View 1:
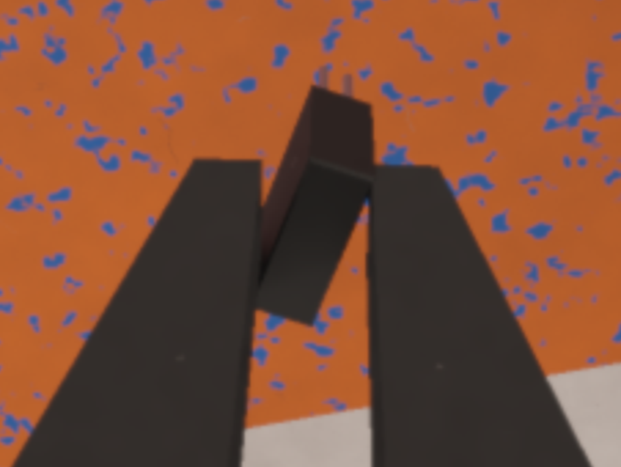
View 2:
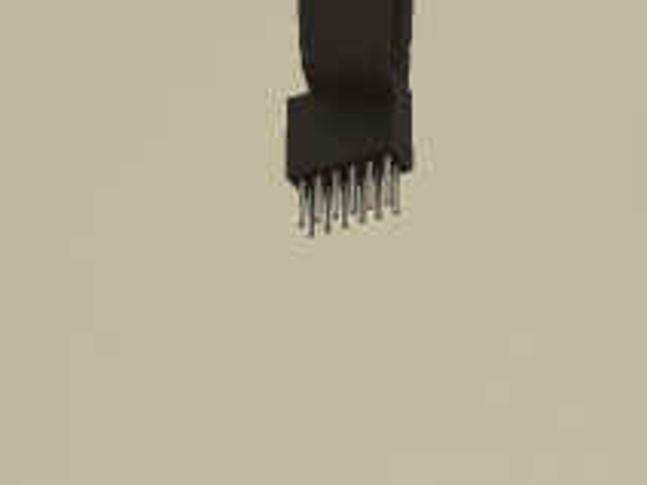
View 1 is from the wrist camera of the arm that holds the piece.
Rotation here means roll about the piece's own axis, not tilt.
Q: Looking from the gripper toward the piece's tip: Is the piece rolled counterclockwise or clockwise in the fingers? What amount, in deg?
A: Clockwise, 18.2°
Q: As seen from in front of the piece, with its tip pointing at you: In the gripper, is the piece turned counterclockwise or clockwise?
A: Counterclockwise
